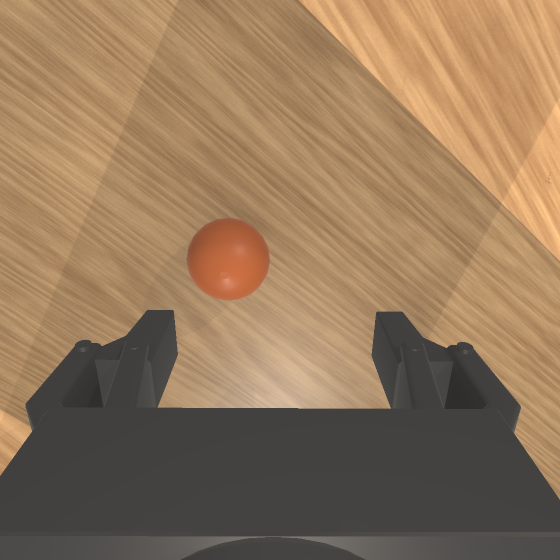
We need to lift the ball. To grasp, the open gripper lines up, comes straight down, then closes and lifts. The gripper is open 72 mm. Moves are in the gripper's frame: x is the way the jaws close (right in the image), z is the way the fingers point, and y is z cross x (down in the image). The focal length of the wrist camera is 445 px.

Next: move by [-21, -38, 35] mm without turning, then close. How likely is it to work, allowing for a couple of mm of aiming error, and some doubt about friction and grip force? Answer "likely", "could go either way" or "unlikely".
unlikely

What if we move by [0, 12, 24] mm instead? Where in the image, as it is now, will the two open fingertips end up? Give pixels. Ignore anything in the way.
[190, 329] and [359, 330]

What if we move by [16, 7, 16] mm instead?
[224, 327] and [402, 328]
